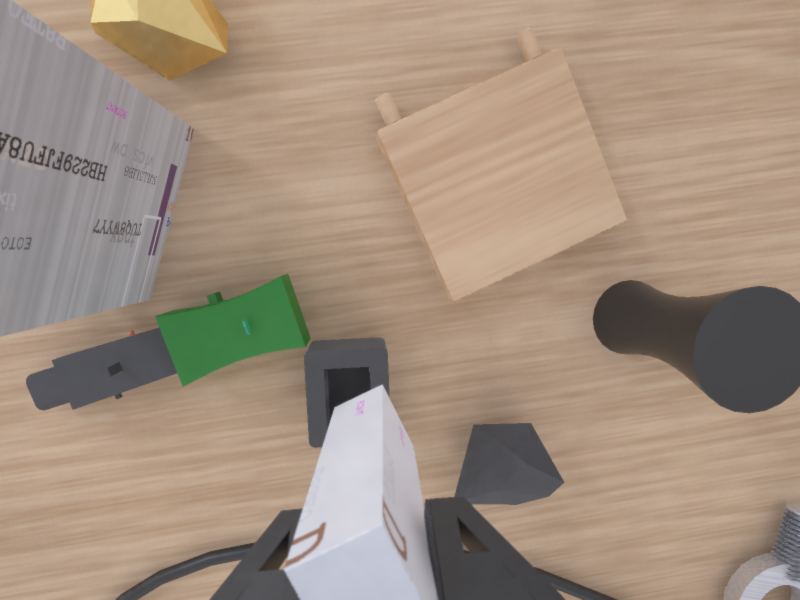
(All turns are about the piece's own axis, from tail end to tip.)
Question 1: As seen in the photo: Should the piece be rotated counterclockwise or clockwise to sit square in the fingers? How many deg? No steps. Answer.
23.6° clockwise
